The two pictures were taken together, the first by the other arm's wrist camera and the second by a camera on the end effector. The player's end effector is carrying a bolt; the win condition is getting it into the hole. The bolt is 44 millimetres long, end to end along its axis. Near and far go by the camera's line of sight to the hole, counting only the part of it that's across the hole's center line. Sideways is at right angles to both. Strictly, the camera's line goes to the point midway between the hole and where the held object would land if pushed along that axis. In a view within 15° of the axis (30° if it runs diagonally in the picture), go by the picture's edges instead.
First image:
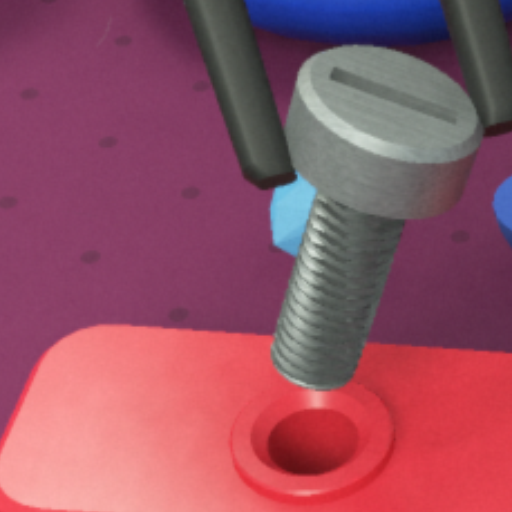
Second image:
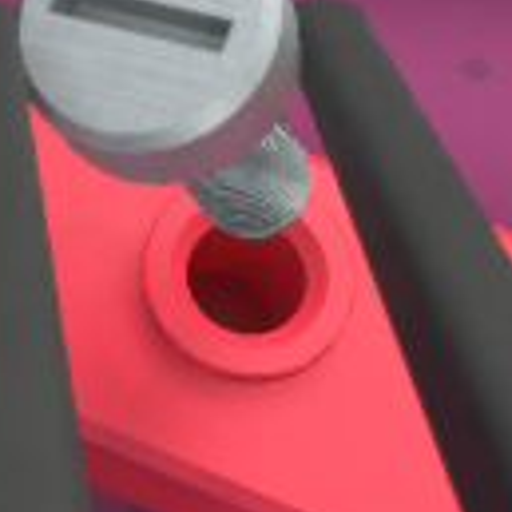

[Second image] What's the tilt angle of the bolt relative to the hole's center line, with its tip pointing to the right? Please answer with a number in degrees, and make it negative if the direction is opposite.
18

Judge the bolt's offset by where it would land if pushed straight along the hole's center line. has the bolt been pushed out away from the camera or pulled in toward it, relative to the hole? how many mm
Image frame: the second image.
pushed out away from the camera, 2.8 mm
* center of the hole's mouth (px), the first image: (311, 431)
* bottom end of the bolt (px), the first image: (312, 363)
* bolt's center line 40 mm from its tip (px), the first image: (386, 123)
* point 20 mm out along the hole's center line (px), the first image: (290, 332)
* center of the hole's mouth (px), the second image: (249, 271)
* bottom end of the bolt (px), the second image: (254, 183)
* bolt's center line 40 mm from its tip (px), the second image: (151, 34)
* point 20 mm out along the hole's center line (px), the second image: (279, 217)
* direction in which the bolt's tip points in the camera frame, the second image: [0.40, 0.40, 0.83]
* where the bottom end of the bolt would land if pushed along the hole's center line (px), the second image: (230, 234)
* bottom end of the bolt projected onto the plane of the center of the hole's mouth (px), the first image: (329, 449)

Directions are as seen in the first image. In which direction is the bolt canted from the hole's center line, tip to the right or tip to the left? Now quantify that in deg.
left, 21°

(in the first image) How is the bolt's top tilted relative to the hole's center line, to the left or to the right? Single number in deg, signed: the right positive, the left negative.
21
